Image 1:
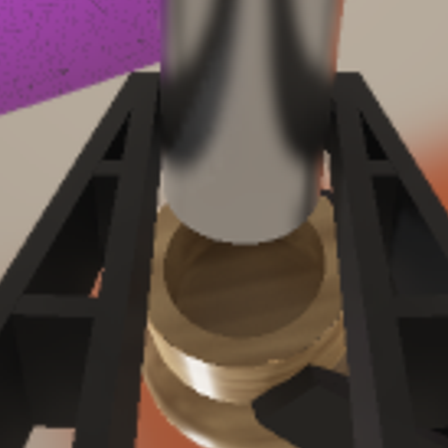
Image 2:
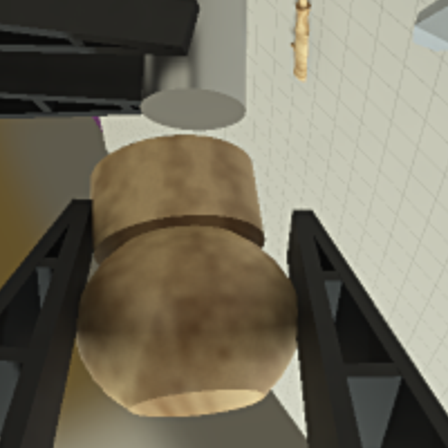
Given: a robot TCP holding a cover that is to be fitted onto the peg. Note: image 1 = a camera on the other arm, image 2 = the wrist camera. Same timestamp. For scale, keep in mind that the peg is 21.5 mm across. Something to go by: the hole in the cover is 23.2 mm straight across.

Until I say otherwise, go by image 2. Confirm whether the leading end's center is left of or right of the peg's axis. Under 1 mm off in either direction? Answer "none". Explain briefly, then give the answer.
Leading end at (171, 176), peg at (193, 110)
Gap along the axis ≈ 14.1 mm
Pushed straight on, it lands at (175, 110)
Its miss has a component of 17.3 px left
Scale that way ≈ 4.91 px/mm
Offset = 17.3 / 4.91 = 3.5 mm
=> Left
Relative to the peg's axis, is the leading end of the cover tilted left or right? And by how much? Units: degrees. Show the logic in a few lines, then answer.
Leading end at (171, 176)
30 mm back along its center line: (187, 322)
If it were straight, that would be at (163, 328)
The difference has a component of 24.0 px right
At about 5.51 px/mm, that's 24.0 / 5.51 = 4.4 mm
Its tail end leans asin(4.4 / 30) = 8° that way, so its leading end points left
=> Left, 8°
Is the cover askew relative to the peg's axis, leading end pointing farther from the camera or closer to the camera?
Farther
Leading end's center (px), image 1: (243, 264)
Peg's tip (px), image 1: (242, 181)
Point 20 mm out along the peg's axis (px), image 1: (237, 269)
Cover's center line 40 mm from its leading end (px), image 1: (263, 362)
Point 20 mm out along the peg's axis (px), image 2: (188, 205)
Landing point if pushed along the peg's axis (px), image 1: (247, 201)
